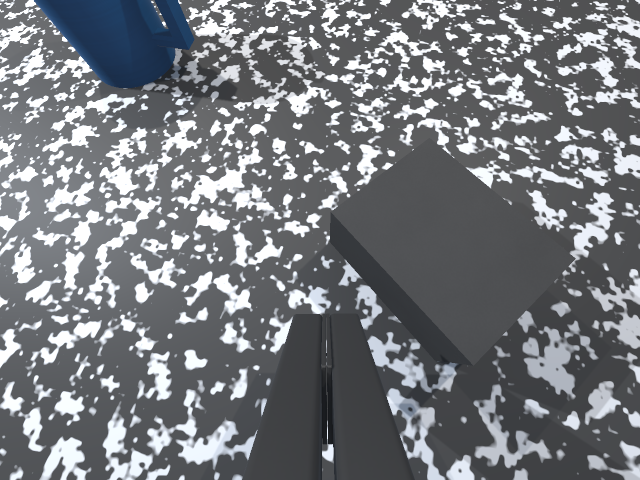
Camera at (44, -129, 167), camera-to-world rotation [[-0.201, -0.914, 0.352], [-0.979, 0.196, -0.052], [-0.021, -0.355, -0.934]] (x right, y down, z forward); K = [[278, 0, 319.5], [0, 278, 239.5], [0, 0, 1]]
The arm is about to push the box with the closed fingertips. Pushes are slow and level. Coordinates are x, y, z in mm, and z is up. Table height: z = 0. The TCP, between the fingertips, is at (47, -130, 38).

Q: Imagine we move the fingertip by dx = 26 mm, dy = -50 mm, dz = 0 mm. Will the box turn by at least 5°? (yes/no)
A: no

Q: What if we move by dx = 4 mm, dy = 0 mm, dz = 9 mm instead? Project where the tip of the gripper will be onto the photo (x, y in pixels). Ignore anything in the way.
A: (324, 330)
